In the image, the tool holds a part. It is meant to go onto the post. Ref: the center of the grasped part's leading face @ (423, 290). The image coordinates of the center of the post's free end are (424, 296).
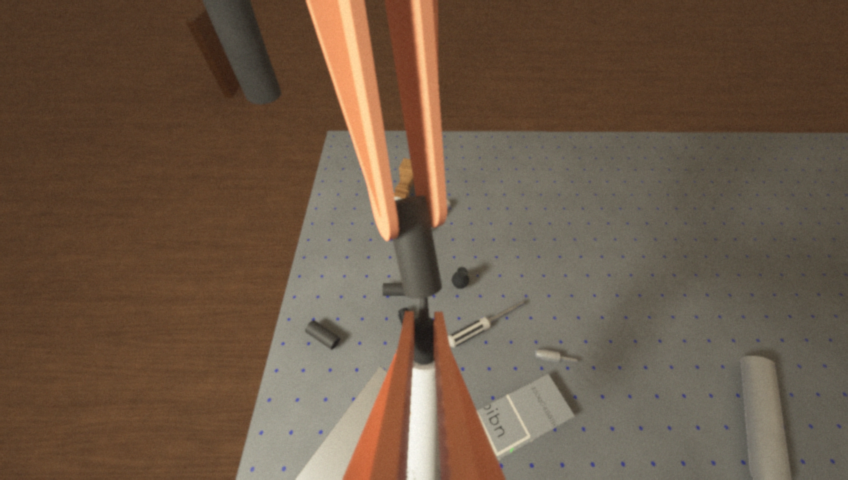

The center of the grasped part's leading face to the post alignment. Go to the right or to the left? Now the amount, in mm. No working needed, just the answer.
0 mm
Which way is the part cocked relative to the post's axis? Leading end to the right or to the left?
Right
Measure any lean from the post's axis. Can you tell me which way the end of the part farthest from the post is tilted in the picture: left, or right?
Left
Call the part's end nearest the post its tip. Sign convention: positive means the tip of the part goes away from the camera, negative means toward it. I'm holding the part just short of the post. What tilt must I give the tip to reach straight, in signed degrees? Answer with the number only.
3
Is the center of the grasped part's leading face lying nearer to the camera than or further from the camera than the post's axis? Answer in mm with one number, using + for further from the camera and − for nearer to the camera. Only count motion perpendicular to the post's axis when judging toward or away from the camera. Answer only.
-2
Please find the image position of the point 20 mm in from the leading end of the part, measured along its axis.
(412, 238)
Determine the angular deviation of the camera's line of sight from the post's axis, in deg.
63
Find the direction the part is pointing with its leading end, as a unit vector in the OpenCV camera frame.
[0.18, 0.95, 0.25]
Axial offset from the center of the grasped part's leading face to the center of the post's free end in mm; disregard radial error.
4 mm
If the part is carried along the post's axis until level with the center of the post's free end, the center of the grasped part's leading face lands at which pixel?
(423, 299)
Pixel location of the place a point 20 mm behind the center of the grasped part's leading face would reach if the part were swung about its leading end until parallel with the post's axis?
(423, 237)
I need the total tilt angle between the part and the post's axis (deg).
11
